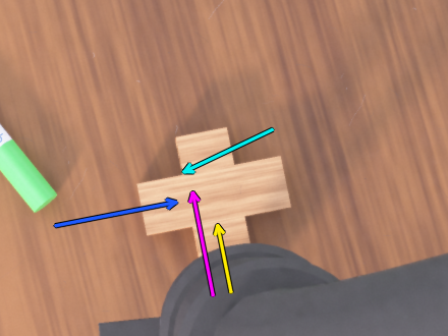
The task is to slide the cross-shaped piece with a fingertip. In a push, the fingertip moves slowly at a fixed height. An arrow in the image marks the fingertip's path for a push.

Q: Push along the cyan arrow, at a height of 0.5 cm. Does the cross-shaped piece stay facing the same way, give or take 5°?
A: No
